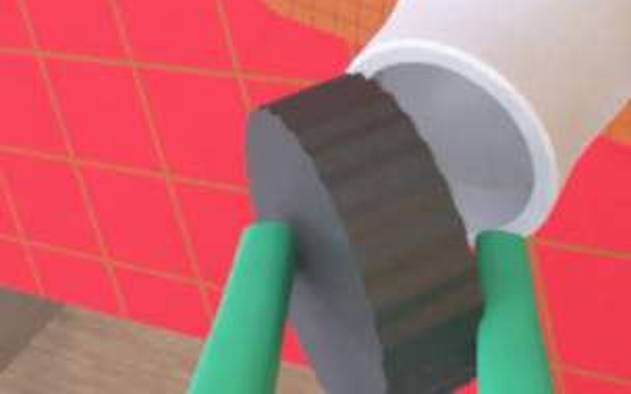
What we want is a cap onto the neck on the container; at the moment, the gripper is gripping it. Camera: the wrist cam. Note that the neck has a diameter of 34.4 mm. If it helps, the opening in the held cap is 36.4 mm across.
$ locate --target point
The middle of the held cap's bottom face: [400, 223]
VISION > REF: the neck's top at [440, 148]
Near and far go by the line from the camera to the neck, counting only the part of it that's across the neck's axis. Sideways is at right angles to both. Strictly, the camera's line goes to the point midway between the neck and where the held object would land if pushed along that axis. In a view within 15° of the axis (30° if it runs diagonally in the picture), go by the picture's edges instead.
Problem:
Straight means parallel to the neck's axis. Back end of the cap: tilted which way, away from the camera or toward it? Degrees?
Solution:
Away from the camera, 18°
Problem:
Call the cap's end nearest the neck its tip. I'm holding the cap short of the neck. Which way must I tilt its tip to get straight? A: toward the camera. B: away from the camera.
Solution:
B
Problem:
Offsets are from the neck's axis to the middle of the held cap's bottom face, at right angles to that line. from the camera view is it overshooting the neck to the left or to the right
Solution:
to the right
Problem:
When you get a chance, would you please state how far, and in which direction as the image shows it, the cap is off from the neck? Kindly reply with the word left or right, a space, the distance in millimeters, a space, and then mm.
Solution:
right 1.1 mm
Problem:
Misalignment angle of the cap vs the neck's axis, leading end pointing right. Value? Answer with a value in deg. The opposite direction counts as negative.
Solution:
29
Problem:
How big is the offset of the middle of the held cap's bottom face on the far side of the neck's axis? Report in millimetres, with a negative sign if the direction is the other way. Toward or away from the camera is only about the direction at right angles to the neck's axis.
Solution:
2.3
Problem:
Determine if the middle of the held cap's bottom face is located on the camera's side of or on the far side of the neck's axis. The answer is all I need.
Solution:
far side
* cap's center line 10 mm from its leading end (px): [333, 253]
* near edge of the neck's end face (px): [488, 75]
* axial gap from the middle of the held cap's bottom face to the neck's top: 13.0 mm
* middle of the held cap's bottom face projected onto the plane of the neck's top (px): [440, 162]
